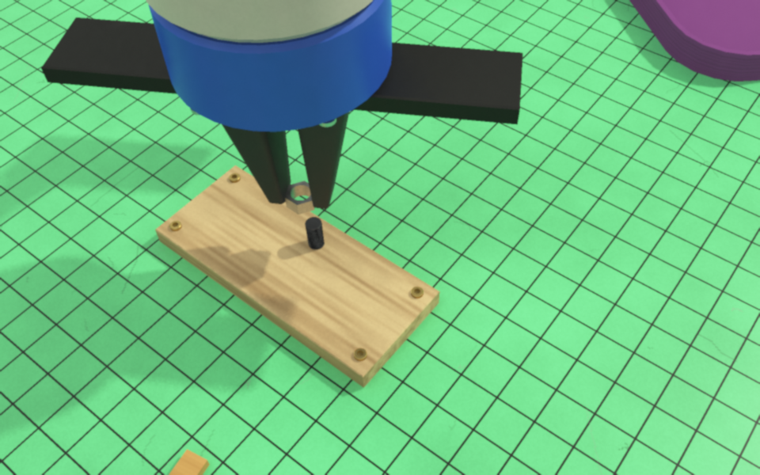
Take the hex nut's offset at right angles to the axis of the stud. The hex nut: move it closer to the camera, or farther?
Closer
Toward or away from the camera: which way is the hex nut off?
Away from the camera
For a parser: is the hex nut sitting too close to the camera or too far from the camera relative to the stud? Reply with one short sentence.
It is too far from the camera.
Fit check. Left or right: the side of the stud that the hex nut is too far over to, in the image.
Left
